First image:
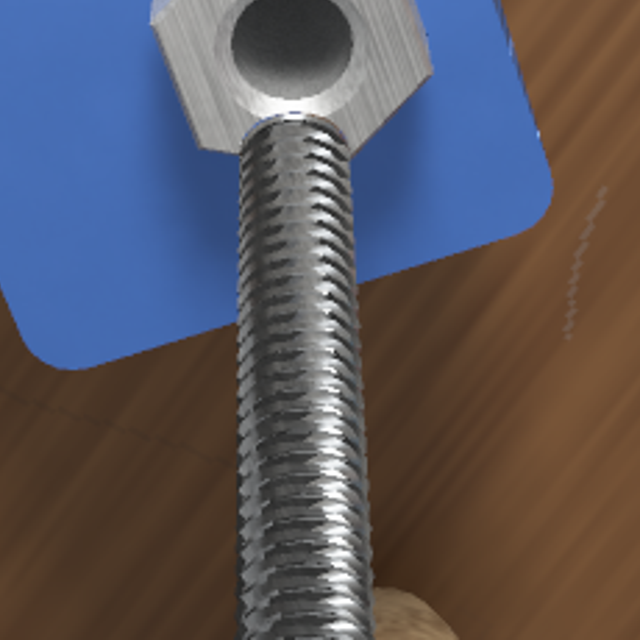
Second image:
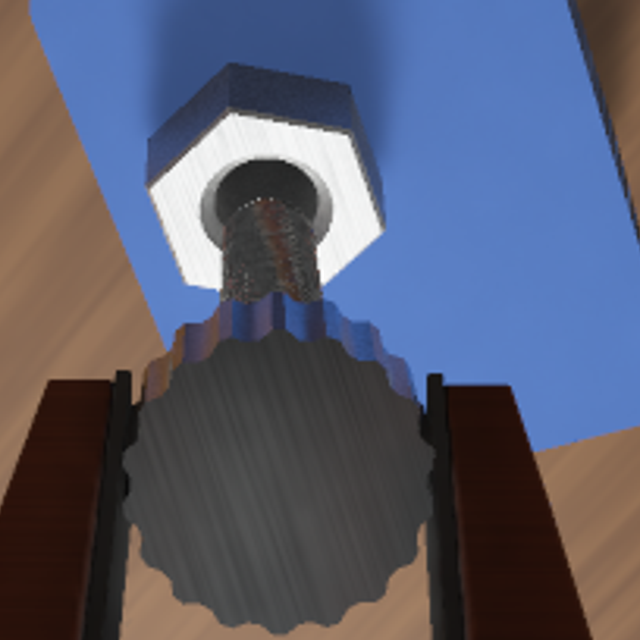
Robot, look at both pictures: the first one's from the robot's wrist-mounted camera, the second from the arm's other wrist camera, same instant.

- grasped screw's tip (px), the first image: x=294, y=148
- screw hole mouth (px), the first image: x=292, y=51
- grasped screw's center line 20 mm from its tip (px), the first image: x=299, y=376
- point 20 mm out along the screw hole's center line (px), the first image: x=296, y=171
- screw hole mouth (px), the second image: x=266, y=210
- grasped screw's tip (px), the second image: x=268, y=242
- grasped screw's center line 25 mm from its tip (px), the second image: x=272, y=337
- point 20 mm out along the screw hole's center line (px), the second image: x=268, y=353
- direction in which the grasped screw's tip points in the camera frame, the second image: [-0.02, -0.11, 0.99]
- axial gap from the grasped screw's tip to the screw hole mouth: 9.6 mm
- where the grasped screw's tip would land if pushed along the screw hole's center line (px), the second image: x=267, y=178
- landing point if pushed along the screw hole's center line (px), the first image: x=292, y=92

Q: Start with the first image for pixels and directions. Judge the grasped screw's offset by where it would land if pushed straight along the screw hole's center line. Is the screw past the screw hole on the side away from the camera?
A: Yes

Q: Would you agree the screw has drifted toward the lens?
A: No

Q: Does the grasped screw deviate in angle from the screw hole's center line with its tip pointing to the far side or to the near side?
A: near side
